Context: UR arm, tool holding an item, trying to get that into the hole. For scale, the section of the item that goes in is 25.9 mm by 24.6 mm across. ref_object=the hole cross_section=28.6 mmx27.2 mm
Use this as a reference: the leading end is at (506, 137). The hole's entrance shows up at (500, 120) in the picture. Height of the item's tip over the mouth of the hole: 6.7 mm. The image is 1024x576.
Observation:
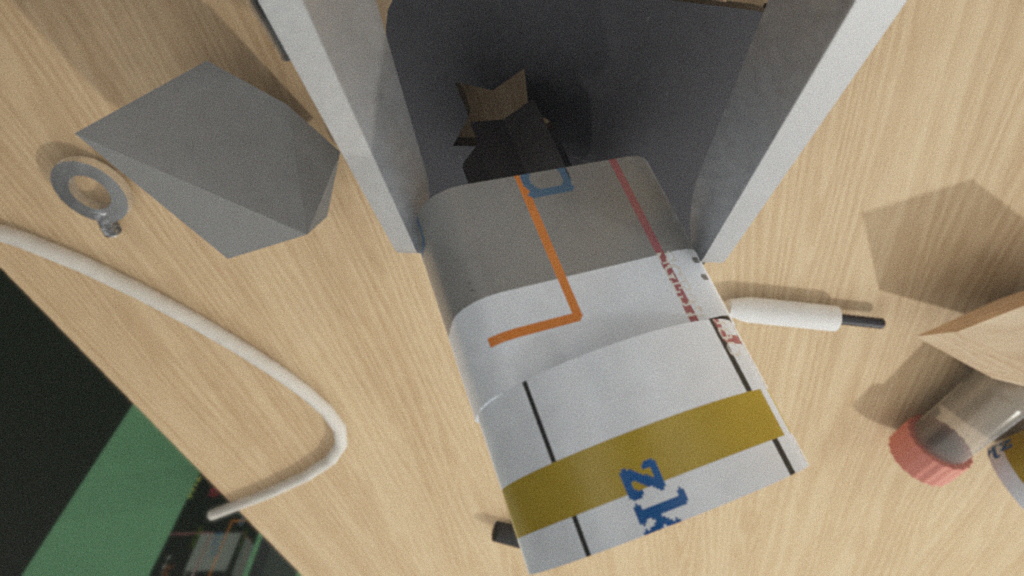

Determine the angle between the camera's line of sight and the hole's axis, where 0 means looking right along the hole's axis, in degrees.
27°

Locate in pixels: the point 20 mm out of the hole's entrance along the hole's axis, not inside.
(494, 160)

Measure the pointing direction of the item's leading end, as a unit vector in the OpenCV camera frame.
[-0.33, -0.86, 0.38]

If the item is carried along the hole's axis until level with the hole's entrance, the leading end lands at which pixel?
(508, 124)

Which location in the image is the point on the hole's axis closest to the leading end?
(498, 133)

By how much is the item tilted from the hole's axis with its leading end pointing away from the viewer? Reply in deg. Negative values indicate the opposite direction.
-21

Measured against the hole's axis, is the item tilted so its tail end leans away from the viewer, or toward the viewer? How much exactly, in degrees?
Away, 21°

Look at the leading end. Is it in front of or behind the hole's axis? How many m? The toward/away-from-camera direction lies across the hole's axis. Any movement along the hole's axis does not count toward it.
Behind, 0.0008 m

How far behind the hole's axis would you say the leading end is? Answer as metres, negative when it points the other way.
0.0008

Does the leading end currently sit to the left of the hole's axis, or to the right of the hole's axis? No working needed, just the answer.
Right

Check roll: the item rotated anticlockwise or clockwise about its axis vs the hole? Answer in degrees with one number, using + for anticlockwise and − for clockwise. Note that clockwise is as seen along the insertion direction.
-3

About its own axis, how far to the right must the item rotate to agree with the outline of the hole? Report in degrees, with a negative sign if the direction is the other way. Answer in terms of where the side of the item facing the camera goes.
-3
